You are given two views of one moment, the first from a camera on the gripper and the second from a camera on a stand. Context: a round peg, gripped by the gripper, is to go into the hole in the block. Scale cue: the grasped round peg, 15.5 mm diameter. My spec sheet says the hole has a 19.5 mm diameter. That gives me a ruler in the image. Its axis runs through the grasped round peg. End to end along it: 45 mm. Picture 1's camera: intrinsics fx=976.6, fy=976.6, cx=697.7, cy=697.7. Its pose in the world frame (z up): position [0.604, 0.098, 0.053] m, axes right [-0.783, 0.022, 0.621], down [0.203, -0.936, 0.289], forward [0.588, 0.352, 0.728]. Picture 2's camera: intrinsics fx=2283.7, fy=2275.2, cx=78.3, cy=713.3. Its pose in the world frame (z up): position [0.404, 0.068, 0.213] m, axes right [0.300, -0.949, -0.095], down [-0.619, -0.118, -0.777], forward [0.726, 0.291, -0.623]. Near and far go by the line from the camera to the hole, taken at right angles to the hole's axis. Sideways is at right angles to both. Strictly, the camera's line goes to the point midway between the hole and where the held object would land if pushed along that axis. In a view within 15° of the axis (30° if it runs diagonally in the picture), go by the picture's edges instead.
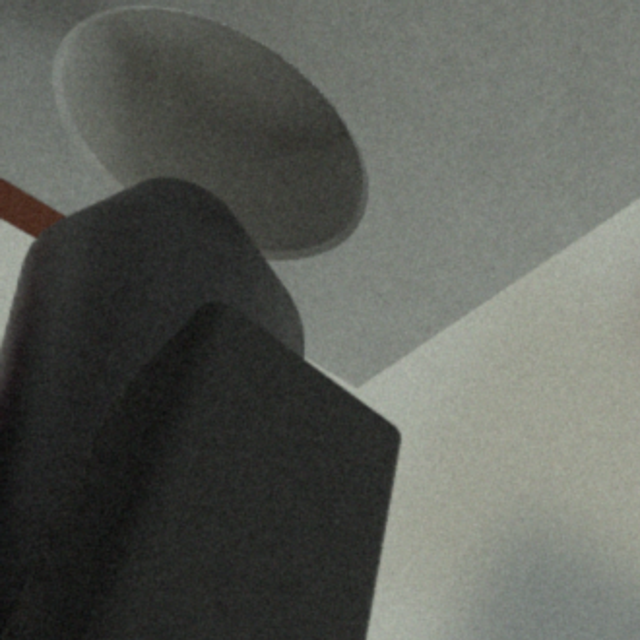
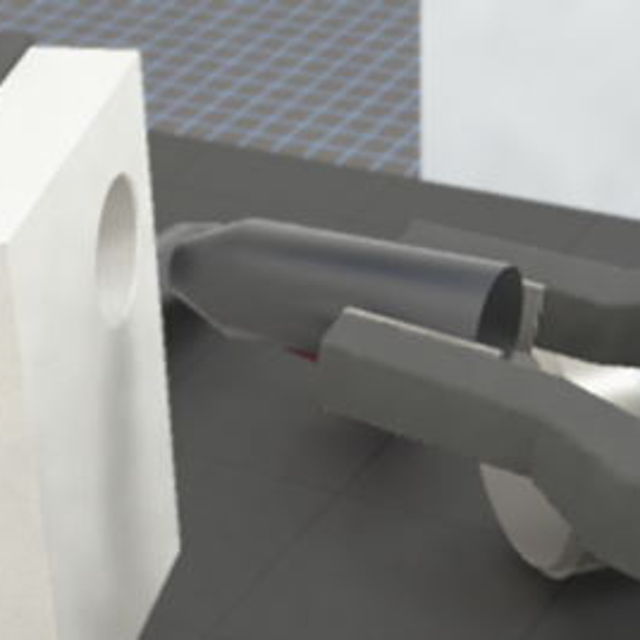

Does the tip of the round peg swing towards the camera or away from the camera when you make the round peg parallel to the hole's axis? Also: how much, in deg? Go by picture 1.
Towards, 13.1°
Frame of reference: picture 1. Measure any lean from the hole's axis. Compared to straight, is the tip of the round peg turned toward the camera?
No
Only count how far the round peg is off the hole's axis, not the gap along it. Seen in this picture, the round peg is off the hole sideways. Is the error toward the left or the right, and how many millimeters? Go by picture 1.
Toward the left, 0.8 mm
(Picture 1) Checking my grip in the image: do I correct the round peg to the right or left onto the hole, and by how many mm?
Right, 0.8 mm
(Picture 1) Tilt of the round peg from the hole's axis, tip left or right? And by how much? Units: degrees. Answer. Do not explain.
Left, 4.0°
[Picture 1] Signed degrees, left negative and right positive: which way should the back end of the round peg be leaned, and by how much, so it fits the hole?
-4.0°
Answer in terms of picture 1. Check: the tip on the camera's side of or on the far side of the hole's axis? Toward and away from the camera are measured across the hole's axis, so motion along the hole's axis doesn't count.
Camera's side
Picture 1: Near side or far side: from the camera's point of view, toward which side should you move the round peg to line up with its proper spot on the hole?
Far side
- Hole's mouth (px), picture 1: [219, 150]
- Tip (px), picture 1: [183, 228]
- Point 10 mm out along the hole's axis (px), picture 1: [190, 259]
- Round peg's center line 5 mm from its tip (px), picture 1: [176, 277]
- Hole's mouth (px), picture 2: [119, 250]
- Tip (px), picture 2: [181, 266]
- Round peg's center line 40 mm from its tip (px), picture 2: [462, 320]
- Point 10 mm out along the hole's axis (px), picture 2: [191, 255]
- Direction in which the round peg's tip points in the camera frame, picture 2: [-0.85, -0.26, 0.46]
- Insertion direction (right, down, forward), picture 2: [-0.95, -0.12, 0.29]
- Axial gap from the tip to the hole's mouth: 8.8 mm
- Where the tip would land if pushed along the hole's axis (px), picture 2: [117, 262]
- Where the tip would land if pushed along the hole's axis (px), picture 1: [209, 131]
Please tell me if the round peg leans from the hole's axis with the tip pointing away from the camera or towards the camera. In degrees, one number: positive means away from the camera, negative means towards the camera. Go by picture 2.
12.1
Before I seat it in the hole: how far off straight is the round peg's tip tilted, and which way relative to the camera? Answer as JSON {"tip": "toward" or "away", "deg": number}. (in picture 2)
{"tip": "away", "deg": 12.1}
